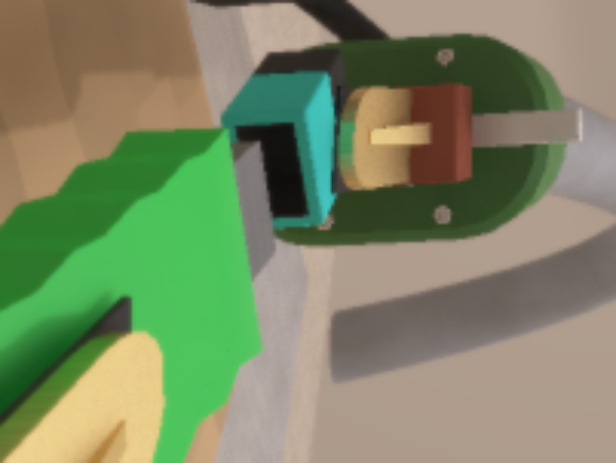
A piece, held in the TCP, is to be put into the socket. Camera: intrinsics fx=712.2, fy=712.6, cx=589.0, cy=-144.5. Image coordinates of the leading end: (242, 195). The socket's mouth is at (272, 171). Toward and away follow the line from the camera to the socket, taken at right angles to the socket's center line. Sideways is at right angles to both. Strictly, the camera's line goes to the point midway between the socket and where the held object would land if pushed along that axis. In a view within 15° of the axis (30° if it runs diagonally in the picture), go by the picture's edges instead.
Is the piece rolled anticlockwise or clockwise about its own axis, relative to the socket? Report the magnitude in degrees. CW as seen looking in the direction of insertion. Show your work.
Across its leading end, its midline runs from (233, 142) to (250, 248)
Matched to the socket, that would run from (236, 142) to (247, 248)
So it's rolled about 4° anticlockwise
Answer: 4° anticlockwise
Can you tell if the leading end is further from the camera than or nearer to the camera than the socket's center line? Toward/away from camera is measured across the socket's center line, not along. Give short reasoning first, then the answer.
Leading end at (242, 195), socket at (272, 171)
Gap along the axis ≈ 14.7 mm
Pushed straight in, it lands at (274, 142)
Its miss has a component of 27.7 px nearer to the camera
Scale that way ≈ 4.36 px/mm
Offset = 27.7 / 4.36 = 6.4 mm
Answer: Nearer
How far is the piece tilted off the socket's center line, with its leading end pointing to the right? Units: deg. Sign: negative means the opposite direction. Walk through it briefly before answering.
Leading end at (242, 195)
20 mm back along its center line: (162, 274)
If it were straight, that would be at (184, 291)
The difference has a component of 27.4 px to the left
At about 6.9 px/mm, that's 27.4 / 6.9 = 4.0 mm
Its tail end leans asin(4.0 / 20) = 12° that way, so its leading end points to the right
Answer: 12
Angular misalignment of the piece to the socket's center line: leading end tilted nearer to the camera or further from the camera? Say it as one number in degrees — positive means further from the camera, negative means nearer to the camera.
2
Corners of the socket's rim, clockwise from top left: (236, 127), (292, 123), (307, 215), (254, 218)
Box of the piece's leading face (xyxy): [207, 141, 275, 248]
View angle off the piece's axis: 44°
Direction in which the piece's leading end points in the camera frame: [0.11, -0.12, 0.99]
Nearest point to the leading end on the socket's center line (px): (241, 228)
